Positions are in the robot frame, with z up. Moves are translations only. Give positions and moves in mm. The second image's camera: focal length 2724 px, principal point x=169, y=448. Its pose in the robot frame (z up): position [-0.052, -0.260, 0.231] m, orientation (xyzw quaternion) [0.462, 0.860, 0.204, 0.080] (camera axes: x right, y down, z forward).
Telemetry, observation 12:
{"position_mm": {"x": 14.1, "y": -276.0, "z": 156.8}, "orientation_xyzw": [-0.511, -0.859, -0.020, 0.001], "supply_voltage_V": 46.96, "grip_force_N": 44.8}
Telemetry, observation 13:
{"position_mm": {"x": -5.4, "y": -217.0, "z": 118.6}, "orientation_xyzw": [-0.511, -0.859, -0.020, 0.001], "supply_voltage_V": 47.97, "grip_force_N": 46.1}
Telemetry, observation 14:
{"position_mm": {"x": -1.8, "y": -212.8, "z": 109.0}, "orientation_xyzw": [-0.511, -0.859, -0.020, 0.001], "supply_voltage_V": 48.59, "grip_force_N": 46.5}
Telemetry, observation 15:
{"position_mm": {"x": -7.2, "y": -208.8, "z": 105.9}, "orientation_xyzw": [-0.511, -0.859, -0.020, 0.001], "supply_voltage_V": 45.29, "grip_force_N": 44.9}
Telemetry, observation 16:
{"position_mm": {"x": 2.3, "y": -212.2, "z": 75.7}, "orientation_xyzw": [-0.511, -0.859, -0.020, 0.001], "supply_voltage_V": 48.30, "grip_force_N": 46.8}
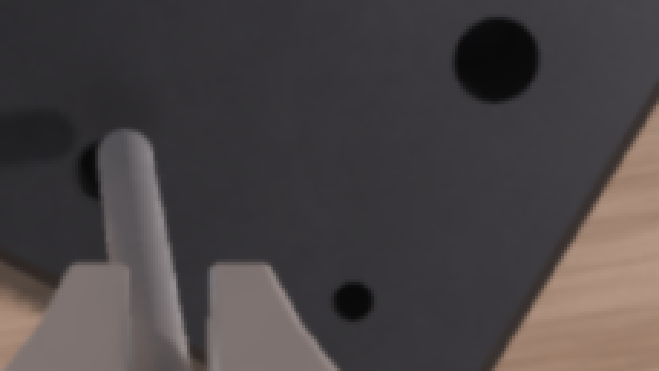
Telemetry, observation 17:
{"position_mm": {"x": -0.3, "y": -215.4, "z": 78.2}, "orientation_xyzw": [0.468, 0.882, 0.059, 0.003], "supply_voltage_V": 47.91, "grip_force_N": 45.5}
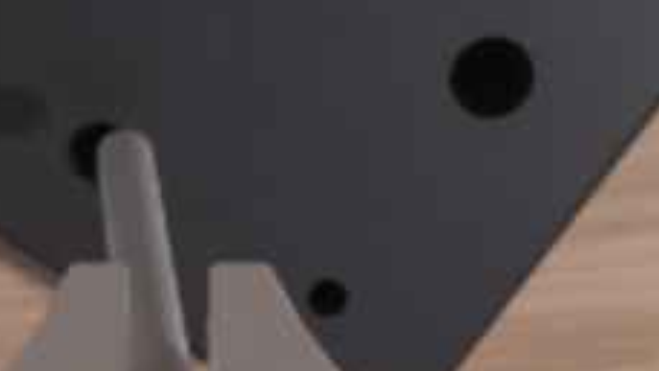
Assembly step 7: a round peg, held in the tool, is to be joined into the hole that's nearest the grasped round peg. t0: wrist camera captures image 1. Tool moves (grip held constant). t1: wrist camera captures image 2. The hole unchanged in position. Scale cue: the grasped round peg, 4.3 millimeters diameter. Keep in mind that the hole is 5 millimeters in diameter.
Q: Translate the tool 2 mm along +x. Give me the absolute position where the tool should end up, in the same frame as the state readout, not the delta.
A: {"x": 1.7, "y": -215.4, "z": 78.2}
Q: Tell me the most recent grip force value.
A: 45.5 N
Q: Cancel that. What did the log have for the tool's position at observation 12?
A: {"x": 14.1, "y": -276.0, "z": 156.8}
